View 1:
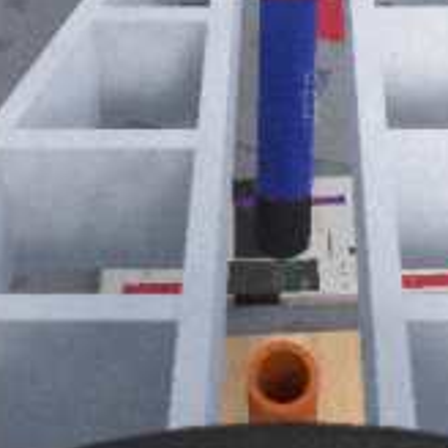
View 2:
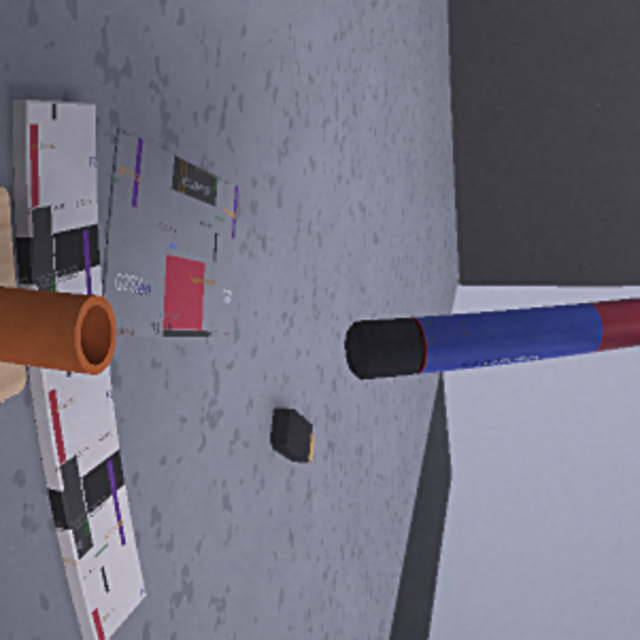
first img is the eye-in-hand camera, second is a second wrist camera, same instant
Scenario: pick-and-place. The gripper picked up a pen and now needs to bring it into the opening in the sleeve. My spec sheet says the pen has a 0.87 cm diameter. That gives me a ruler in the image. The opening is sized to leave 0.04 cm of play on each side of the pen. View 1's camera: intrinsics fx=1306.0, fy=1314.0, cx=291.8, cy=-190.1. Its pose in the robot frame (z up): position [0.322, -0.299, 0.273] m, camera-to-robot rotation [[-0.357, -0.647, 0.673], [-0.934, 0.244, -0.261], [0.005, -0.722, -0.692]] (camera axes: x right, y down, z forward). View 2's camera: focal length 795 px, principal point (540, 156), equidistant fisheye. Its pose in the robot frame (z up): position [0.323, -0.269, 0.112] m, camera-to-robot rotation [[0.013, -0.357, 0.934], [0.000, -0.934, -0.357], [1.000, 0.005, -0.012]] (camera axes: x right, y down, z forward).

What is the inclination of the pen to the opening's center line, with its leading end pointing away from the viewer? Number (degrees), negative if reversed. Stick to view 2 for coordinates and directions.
-32.6
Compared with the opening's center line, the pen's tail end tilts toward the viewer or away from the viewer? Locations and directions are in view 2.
Away
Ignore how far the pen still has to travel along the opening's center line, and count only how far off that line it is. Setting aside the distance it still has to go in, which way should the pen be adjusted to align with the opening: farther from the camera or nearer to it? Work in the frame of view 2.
Nearer
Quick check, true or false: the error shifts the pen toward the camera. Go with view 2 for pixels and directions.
False
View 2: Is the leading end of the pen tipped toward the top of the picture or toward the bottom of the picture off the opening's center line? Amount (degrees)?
6.7° down
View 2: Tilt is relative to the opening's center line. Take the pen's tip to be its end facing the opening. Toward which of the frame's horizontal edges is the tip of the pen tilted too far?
Toward the bottom edge
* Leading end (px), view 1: (282, 248)
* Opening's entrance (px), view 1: (282, 376)
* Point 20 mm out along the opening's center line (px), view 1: (282, 324)
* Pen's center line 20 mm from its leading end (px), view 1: (285, 126)
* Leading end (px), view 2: (352, 350)
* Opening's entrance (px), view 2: (96, 335)
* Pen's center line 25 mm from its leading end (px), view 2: (502, 337)
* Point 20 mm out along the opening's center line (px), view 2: (208, 345)
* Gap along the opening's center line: 41.9 mm
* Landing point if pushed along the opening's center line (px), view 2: (102, 332)
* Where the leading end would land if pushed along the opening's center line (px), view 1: (282, 365)
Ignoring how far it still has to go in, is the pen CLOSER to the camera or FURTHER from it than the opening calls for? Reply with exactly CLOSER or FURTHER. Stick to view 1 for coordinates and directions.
FURTHER
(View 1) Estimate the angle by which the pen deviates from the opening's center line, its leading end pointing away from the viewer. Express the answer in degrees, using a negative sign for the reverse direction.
-33.2
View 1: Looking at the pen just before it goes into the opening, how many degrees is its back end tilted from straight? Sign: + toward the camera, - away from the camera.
-33.2°
